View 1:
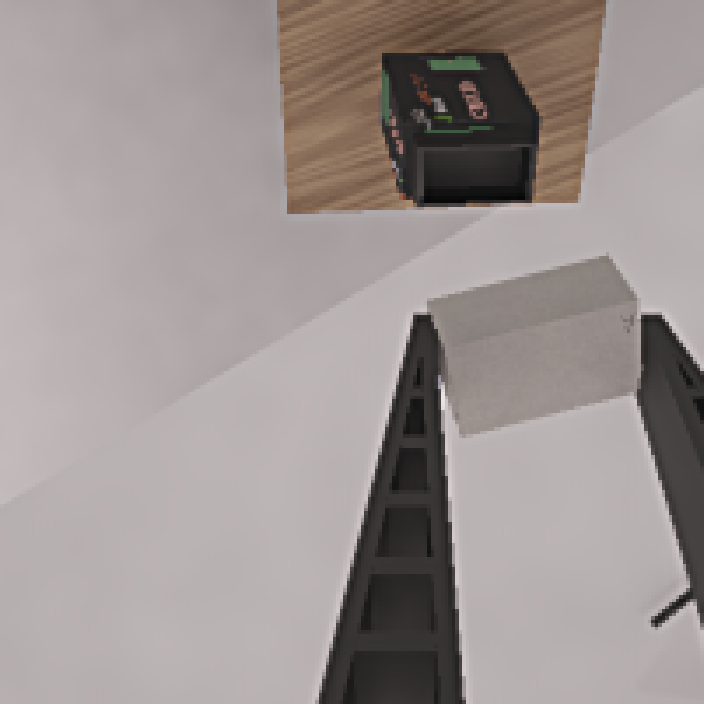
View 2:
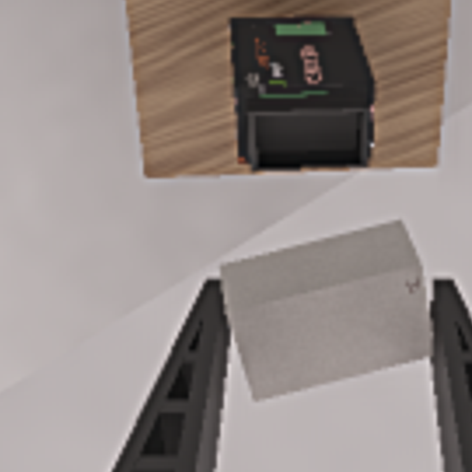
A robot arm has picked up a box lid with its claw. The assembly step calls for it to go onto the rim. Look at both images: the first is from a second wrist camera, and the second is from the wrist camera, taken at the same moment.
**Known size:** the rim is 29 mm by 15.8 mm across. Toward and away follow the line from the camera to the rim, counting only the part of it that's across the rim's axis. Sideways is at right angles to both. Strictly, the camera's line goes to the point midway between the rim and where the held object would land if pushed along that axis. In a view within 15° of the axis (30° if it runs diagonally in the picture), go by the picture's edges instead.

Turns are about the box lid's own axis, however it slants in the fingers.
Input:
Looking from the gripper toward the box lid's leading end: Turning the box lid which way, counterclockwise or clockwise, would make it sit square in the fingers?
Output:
clockwise
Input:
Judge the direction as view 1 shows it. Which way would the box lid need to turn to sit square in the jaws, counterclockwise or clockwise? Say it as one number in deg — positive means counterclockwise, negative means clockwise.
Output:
-11
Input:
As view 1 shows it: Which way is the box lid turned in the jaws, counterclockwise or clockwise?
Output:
counterclockwise
